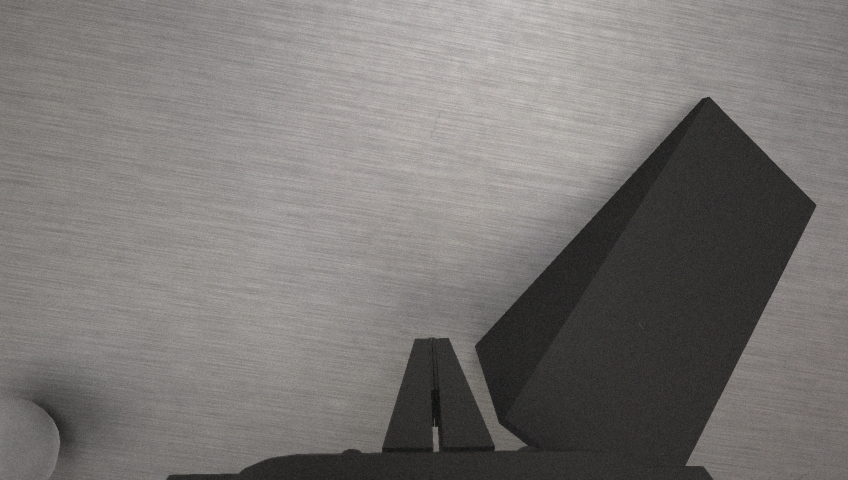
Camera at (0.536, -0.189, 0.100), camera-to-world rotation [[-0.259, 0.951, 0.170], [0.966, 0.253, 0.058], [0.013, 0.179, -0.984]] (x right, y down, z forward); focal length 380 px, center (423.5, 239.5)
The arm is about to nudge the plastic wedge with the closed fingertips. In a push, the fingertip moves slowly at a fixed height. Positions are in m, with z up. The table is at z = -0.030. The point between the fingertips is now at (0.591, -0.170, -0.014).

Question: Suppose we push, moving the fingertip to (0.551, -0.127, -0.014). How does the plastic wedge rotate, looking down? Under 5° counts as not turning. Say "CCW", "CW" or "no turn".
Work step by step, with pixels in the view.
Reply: The push goes from (431, 354) to (597, 272).
In the view, it goes mostly right.
The center of mass is at (625, 327).
The push's line passes above the center of mass.
Pushing right, above the center of mass, turns it clockwise.
Answer: CW

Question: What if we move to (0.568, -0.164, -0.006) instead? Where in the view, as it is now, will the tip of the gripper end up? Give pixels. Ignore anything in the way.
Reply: (470, 301)

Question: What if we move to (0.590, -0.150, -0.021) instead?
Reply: (487, 357)

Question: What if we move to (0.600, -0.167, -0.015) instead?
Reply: (434, 378)

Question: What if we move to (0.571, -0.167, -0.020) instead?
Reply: (455, 293)
